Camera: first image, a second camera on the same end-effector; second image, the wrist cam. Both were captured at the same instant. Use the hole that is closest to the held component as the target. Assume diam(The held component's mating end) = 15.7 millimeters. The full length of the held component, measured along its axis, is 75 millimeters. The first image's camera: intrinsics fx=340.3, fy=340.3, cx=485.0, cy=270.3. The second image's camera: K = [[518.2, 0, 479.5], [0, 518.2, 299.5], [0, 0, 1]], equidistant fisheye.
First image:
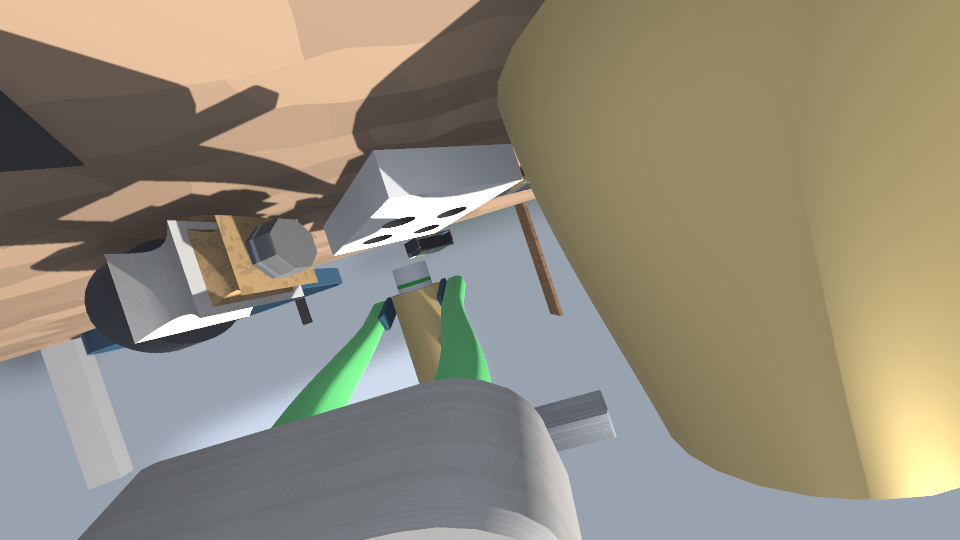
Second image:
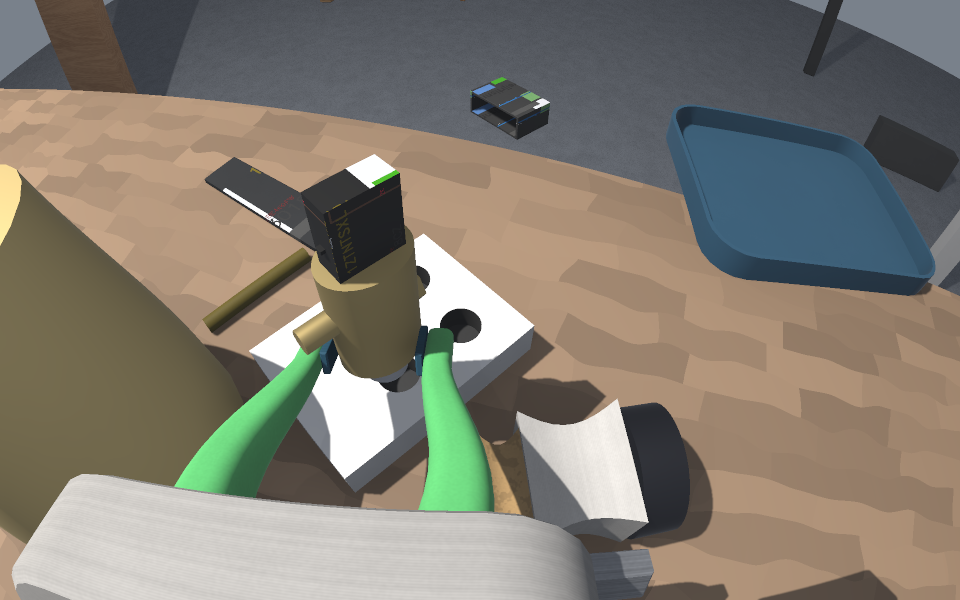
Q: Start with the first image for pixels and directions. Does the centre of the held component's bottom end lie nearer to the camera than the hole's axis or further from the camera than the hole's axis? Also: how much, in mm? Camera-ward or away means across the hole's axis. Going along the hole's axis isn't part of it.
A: 8.2 mm nearer
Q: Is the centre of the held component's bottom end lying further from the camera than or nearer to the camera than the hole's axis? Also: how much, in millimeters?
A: 8.2 mm nearer
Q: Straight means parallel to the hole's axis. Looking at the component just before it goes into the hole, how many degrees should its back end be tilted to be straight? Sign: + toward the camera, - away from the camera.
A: +1.9°
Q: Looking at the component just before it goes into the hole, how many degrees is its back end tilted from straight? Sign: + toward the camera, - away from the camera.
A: -1.9°
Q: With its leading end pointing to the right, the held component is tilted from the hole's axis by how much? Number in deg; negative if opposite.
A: 0.7
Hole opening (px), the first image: [398, 222]
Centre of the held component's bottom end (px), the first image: [408, 265]
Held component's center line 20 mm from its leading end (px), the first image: [422, 306]
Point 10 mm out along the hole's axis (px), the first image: [405, 242]
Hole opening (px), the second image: [398, 372]
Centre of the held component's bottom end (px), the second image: [385, 362]
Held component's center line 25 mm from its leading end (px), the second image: [375, 318]
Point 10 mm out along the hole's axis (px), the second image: [395, 359]
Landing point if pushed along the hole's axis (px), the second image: [393, 392]
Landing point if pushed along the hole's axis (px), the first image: [393, 220]
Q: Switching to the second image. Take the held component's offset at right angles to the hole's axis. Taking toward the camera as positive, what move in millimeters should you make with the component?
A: -7.6 mm
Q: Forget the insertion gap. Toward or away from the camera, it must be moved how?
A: Away from the camera
